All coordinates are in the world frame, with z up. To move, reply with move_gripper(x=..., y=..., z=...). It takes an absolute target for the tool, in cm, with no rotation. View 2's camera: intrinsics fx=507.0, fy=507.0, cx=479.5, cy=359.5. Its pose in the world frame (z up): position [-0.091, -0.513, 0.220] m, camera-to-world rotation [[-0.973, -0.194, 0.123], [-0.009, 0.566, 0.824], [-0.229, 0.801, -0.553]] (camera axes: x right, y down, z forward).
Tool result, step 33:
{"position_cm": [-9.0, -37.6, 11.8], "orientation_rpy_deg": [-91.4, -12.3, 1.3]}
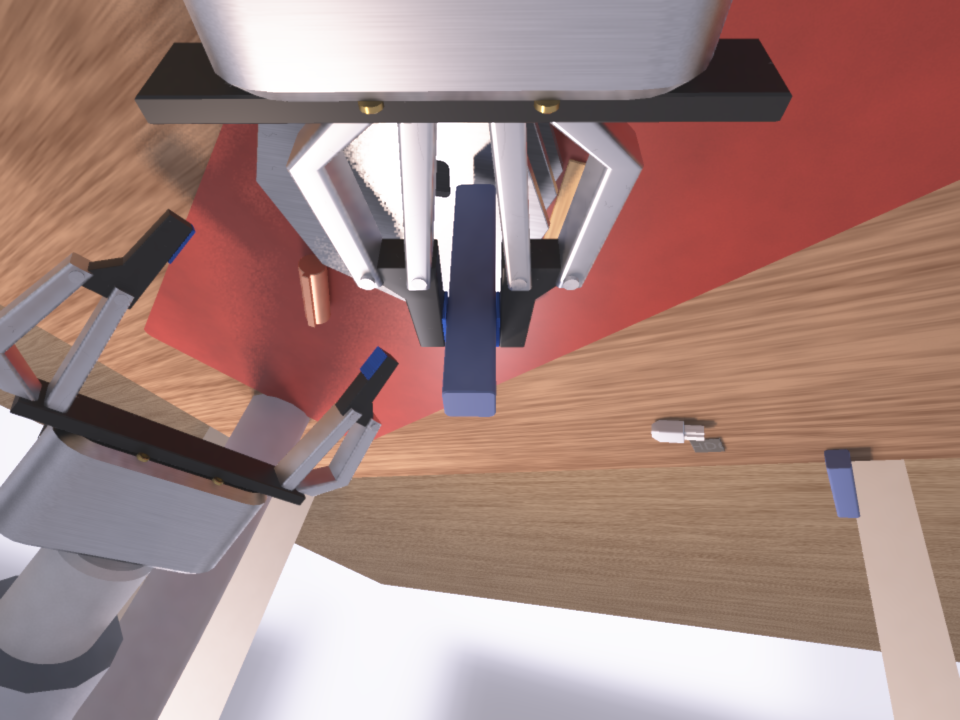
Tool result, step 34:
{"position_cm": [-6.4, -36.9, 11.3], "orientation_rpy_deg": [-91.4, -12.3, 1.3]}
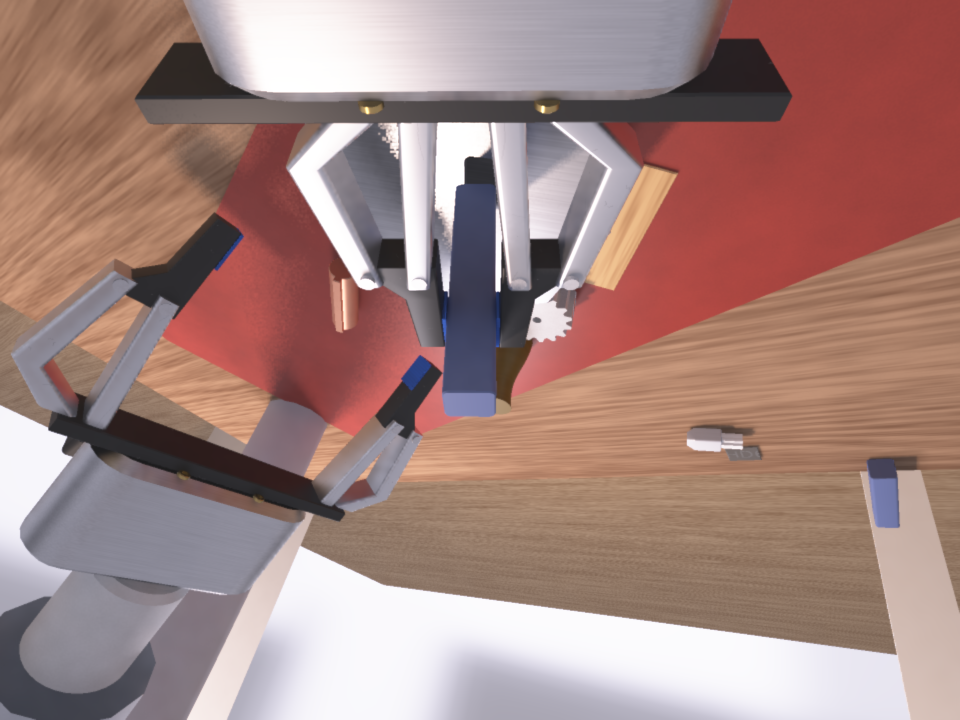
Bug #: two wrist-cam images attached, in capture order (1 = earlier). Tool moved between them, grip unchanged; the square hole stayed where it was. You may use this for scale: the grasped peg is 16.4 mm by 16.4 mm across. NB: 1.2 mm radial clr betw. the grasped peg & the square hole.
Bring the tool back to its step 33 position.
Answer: move_gripper(x=-9.0, y=-37.6, z=11.8)
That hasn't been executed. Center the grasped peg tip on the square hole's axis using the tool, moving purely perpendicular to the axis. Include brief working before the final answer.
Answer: Now at [-6.4, -36.9, 11.3]
Move by [-0.4, -0.9, 0.0]
x: -6.4 - 0.4 = -6.8
y: -36.9 - 0.9 = -37.8
z: 11.3 + 0.0 = 11.3
Answer: move_gripper(x=-6.8, y=-37.8, z=11.3)
